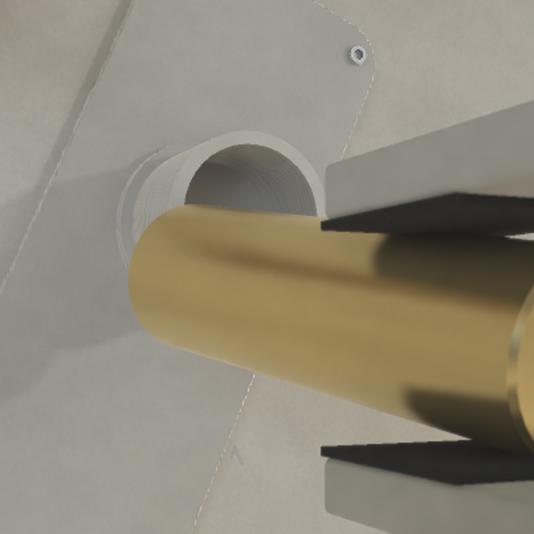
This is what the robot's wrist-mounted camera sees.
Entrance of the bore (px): (252, 215)
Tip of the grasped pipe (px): (193, 276)
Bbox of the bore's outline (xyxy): [183, 144, 317, 287]
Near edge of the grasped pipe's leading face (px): (129, 293)
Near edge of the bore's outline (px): (185, 228)
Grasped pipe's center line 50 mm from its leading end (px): (408, 321)
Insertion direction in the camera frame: [-0.43, 0.02, 0.90]
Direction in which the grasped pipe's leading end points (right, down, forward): [-0.60, -0.13, 0.79]
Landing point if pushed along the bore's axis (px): (184, 278)
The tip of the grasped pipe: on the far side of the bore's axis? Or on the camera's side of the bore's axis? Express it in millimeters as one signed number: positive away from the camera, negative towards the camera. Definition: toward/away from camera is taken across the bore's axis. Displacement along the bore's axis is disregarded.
-13.7
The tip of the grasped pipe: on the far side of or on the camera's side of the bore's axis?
Camera's side
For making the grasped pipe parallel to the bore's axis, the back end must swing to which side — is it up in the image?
Yes
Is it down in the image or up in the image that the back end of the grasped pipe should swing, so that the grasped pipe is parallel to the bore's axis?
Up
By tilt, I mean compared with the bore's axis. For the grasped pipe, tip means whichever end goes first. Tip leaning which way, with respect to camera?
Toward the camera.
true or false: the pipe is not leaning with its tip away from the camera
true
